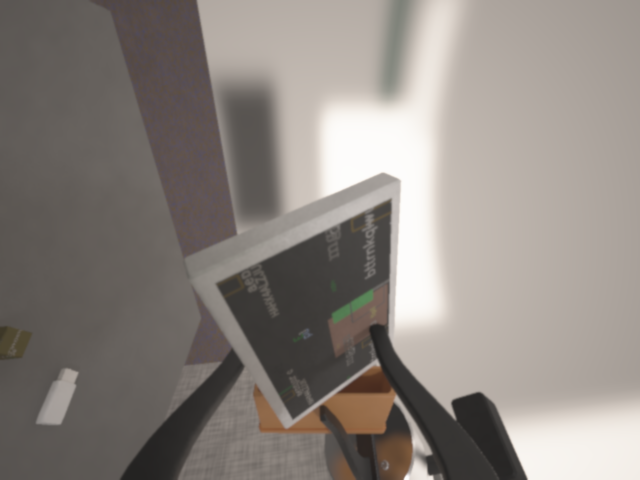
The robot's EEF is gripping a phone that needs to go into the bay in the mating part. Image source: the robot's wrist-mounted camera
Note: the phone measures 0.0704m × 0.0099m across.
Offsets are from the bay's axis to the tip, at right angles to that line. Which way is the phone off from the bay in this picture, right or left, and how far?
Right, 8.2 mm
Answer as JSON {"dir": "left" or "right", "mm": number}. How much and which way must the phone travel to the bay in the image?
{"dir": "left", "mm": 8.2}
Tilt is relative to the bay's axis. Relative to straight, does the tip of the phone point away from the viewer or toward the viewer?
away
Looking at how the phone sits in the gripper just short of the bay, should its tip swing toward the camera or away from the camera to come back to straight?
Its tip should swing 4° toward the camera.
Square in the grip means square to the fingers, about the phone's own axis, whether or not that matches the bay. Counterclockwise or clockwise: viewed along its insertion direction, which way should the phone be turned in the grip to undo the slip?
It should be turned clockwise in the grip.
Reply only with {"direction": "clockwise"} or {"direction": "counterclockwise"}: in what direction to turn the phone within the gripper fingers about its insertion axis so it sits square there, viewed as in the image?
{"direction": "clockwise"}
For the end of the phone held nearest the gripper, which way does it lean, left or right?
left
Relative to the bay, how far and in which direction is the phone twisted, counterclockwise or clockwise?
It's twisted 31° counterclockwise.
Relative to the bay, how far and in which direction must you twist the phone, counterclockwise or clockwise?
Twist it 31° clockwise.
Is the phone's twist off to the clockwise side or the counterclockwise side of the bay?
counterclockwise
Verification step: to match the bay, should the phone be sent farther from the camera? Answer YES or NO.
YES
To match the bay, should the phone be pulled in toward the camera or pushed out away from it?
Pushed out
